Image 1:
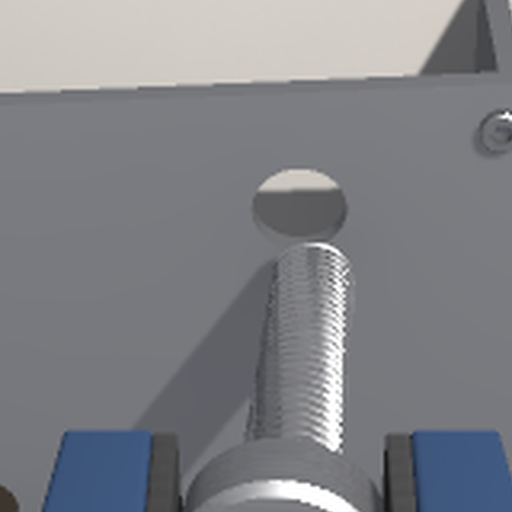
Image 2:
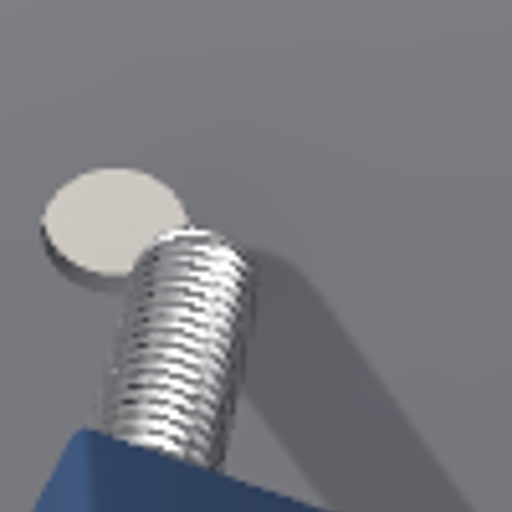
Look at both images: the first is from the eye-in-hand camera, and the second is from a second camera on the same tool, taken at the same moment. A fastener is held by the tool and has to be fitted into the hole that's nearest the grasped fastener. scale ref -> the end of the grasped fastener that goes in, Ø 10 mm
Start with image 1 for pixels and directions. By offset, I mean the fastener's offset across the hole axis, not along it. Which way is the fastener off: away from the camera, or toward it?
away

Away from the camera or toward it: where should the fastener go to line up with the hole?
Toward it

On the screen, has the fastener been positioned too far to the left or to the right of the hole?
It has been positioned too far to the right.

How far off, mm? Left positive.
-2 mm

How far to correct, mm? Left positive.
2 mm

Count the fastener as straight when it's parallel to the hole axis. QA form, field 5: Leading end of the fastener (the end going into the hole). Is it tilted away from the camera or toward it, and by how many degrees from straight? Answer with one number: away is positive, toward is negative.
9°

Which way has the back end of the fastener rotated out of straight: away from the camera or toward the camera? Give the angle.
Toward the camera, 9°

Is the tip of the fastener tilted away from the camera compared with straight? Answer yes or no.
yes

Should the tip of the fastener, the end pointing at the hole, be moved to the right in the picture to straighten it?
No

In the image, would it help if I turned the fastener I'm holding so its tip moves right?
No
